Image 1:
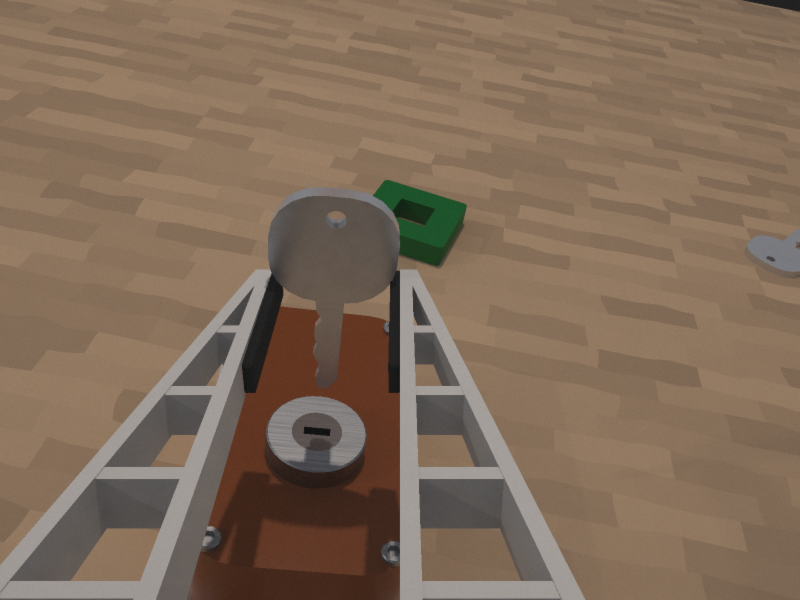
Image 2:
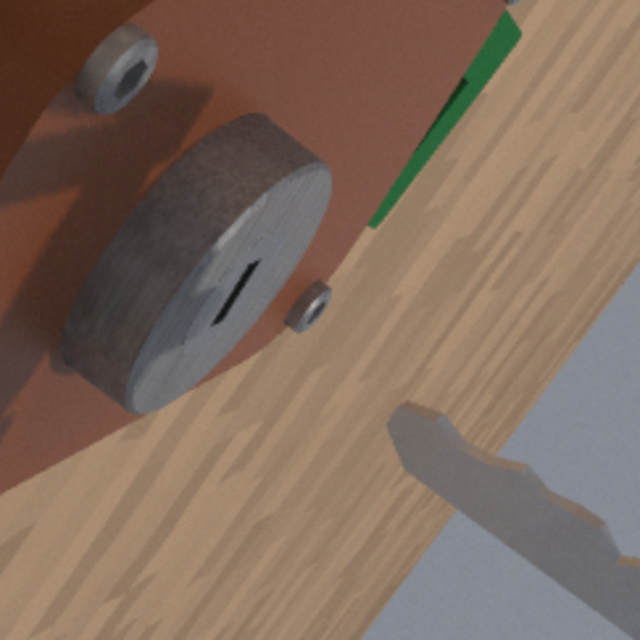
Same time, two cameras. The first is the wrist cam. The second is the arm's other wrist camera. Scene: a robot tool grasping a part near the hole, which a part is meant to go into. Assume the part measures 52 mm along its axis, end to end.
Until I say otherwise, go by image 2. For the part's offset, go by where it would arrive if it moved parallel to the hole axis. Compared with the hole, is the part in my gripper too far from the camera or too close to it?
It's too far from the camera.
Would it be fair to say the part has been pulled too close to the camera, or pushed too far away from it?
pushed
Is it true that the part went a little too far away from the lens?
Yes
